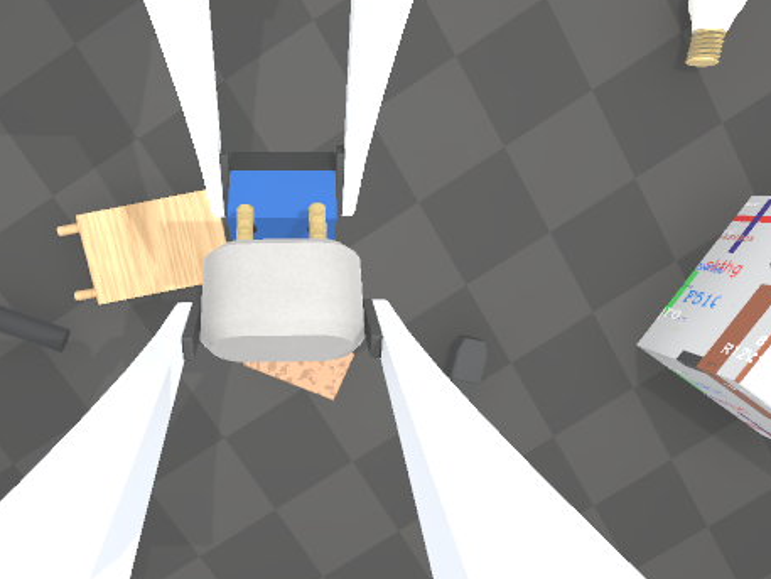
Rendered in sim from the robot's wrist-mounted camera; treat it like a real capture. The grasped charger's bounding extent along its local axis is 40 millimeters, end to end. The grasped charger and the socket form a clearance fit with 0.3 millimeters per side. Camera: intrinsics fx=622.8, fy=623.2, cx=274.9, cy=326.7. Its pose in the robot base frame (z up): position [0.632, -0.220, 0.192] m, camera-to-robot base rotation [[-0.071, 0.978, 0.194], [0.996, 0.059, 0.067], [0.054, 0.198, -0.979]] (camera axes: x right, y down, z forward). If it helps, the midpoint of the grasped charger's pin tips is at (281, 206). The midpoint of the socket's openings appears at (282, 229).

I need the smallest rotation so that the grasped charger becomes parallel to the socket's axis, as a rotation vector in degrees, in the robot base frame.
[1, -1, -1]
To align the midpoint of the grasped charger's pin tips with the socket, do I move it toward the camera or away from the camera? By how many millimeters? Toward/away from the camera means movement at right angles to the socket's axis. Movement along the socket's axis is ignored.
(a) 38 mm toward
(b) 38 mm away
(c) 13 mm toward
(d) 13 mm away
d
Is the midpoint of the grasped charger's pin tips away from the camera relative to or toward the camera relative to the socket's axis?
Toward
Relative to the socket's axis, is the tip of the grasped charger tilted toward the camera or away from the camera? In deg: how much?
Toward, 1°
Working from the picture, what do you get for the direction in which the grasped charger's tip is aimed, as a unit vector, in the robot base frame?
[-0.83, -0.03, -0.56]
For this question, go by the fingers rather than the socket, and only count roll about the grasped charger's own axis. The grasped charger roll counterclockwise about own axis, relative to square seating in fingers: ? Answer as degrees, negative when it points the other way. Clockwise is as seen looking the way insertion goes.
0
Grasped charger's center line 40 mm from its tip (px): (282, 347)
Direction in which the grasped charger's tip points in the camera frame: [0.00, -0.92, 0.39]
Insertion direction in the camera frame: [0.02, -0.91, 0.40]
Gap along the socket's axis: 1 mm
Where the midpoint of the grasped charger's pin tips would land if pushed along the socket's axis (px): (281, 202)
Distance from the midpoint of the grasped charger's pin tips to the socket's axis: 13 mm
